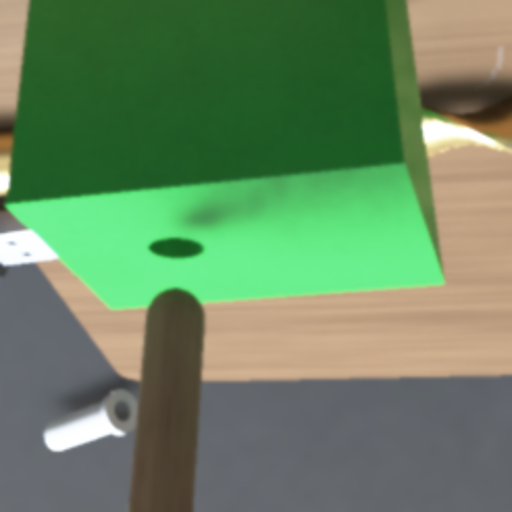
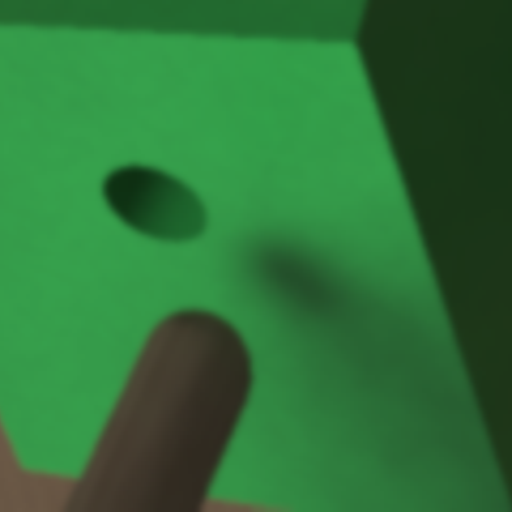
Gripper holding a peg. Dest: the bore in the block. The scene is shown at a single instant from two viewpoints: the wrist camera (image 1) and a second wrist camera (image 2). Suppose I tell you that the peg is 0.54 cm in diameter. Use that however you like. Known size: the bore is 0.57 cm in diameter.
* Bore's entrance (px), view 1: [176, 248]
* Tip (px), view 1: [177, 288]
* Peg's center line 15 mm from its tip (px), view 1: [163, 470]
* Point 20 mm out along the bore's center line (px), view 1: [172, 473]
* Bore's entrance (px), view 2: [154, 203]
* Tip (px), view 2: [216, 327]
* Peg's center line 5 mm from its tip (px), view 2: [178, 409]
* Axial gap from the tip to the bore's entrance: 5.6 mm
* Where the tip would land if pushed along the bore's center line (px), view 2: [243, 232]
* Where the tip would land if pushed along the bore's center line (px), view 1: [178, 230]

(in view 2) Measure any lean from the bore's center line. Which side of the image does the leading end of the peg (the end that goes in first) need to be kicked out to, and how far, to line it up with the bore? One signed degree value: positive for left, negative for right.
7°

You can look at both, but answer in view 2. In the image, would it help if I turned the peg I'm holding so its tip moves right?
No

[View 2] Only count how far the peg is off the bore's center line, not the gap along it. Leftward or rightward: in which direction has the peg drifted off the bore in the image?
Rightward

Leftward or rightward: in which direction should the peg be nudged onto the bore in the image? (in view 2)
Leftward

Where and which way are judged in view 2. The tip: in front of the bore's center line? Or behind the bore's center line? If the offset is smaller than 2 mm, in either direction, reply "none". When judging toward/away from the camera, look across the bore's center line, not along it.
none

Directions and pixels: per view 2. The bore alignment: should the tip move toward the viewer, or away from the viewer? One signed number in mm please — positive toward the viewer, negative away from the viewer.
-0.6

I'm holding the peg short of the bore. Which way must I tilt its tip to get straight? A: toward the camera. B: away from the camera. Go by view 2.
A

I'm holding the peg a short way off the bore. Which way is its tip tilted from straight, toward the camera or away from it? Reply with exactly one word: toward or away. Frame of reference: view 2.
away

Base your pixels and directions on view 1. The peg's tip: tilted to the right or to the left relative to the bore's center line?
Right

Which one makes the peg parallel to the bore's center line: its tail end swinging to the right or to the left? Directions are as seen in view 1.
Right
